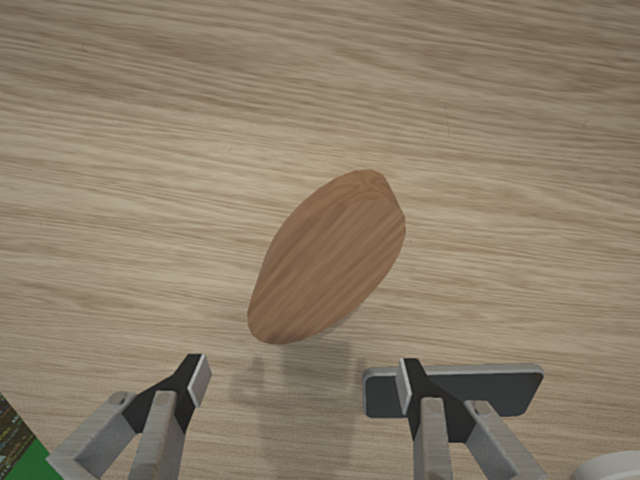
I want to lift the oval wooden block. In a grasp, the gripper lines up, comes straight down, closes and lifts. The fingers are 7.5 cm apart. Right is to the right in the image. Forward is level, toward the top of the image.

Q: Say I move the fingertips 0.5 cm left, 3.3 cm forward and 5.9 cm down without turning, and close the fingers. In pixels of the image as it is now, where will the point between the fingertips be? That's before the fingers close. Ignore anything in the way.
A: (300, 222)

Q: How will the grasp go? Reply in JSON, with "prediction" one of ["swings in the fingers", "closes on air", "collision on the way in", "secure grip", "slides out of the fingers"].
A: {"prediction": "collision on the way in"}
